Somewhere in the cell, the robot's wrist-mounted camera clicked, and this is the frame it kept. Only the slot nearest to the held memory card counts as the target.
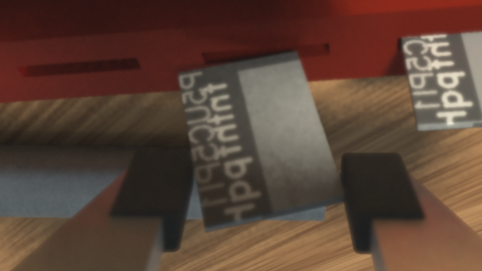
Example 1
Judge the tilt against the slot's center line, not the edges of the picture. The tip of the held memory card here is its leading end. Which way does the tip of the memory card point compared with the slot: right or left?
Left

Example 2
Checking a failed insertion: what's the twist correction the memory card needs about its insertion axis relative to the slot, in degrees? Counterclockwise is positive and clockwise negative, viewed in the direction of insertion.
7°

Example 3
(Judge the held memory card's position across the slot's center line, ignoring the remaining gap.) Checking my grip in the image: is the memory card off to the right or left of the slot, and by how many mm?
Left, 5.5 mm
